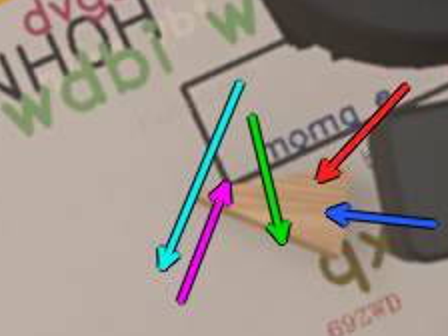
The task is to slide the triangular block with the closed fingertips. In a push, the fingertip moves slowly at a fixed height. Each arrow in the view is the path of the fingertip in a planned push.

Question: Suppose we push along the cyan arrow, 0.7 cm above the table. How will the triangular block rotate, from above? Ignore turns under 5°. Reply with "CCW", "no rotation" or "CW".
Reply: CCW
